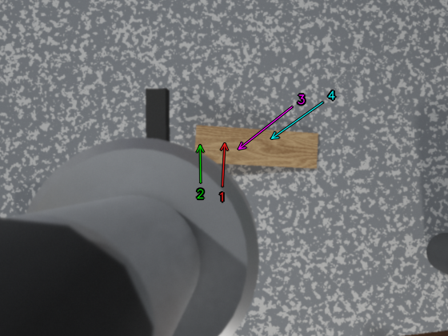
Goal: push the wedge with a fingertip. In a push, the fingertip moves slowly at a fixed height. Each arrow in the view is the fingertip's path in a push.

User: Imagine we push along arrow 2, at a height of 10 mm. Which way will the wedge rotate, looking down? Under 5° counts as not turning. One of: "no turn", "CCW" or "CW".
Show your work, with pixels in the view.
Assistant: The push goes from (200, 182) to (200, 145).
In the view, it goes mostly up.
The center of mass is at (242, 146).
The push's line passes left of the center of mass.
Pushing up, left of the center of mass, turns it clockwise.
Answer: CW
